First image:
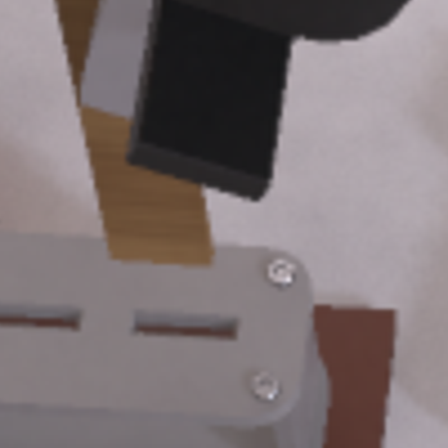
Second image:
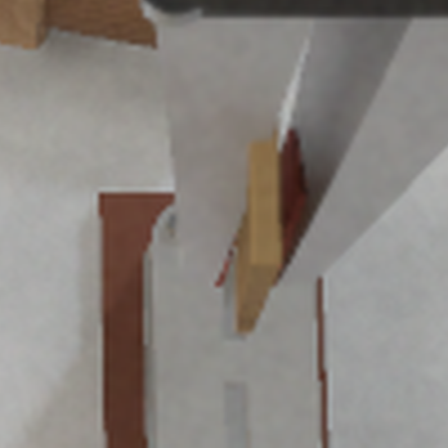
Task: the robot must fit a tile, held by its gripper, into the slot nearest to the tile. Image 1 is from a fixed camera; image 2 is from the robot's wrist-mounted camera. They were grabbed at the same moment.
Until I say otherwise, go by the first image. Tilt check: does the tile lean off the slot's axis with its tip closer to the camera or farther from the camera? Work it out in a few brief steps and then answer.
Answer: Tip at (162, 257)
20 mm back along its center line: (147, 178)
If it were straight, that would be at (145, 191)
The difference has a component of 12.7 px farther from the camera
At about 5.4 px/mm, that's 12.7 / 5.4 = 2.4 mm
Its rear end leans asin(2.4 / 20) = 7° that way, so its tip points closer to the camera
Answer: closer
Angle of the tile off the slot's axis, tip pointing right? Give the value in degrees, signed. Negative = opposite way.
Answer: -2
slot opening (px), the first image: (183, 325)
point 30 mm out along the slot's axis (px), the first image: (159, 232)
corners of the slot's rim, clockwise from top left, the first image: (134, 312), (236, 319), (233, 337), (131, 331)
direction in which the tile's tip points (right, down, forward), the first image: [-0.01, 0.54, 0.84]
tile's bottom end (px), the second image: (243, 289)
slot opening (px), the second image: (233, 297)
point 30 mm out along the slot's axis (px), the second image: (258, 275)
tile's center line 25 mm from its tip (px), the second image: (247, 268)
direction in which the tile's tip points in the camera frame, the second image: [0.16, 0.07, 0.98]
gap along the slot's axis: 20.2 mm
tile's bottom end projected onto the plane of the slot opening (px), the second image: (228, 302)
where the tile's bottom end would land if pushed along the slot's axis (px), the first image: (178, 319)
